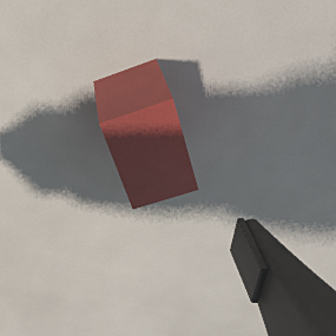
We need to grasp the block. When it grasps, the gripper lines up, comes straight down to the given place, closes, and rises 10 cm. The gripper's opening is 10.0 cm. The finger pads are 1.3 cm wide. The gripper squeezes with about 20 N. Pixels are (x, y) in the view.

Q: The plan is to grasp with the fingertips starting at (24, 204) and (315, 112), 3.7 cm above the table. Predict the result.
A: The fingers miss it, and close on air.
